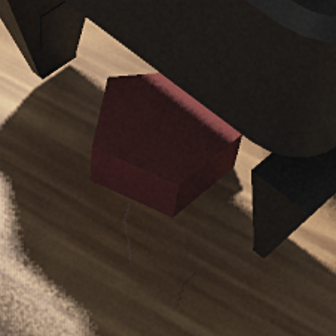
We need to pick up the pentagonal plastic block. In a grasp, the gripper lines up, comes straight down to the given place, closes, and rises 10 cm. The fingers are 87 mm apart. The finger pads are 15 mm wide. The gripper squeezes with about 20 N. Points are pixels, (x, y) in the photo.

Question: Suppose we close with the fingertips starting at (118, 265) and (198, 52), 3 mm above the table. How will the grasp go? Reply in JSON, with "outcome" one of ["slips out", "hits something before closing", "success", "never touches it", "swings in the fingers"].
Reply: {"outcome": "success"}
